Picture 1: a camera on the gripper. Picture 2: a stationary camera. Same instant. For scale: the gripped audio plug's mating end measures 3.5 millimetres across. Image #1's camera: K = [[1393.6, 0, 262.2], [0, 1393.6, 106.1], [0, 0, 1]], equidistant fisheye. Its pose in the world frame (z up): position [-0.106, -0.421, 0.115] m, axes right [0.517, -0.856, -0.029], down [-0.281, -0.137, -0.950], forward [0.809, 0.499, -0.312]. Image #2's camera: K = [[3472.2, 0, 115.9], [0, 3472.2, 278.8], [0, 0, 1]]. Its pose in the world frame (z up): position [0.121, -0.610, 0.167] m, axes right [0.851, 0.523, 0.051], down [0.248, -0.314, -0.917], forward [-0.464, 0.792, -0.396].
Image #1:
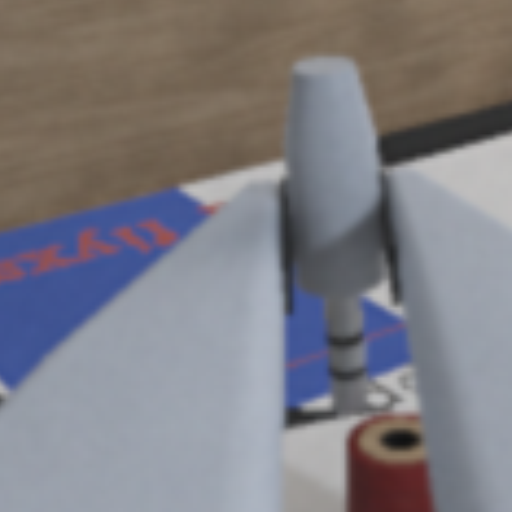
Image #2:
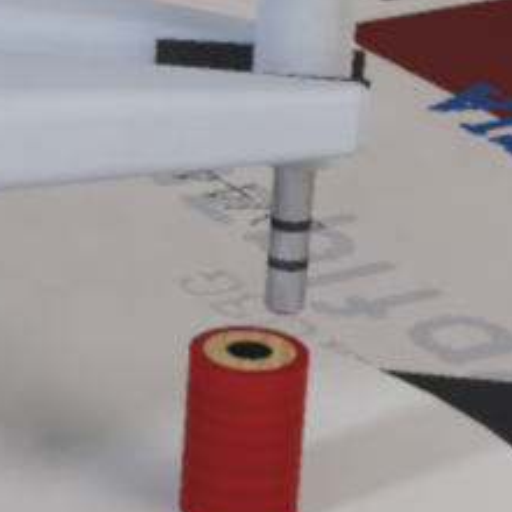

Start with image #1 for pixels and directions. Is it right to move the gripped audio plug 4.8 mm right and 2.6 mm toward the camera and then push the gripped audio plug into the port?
Not yet. Tilt the gripped audio plug's rear end 4° right, pivoting on its tip. Then make that move, and guide it straight in.
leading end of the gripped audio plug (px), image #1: (350, 409)
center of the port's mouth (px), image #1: (400, 440)
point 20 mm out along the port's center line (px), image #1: (403, 247)
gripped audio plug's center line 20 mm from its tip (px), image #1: (335, 217)
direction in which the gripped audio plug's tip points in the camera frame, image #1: [0.09, 0.95, 0.31]
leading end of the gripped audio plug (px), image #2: (284, 310)
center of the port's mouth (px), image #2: (249, 350)
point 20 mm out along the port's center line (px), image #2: (265, 130)
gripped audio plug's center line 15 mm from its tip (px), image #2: (296, 144)
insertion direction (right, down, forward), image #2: [-0.05, 0.92, 0.40]
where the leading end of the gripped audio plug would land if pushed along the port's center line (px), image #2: (282, 330)
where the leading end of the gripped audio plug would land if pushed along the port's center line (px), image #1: (350, 425)

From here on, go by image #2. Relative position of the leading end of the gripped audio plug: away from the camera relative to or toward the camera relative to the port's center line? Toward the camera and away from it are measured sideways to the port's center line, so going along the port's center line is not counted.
away

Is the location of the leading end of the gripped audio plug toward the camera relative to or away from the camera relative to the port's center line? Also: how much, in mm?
4.7 mm away
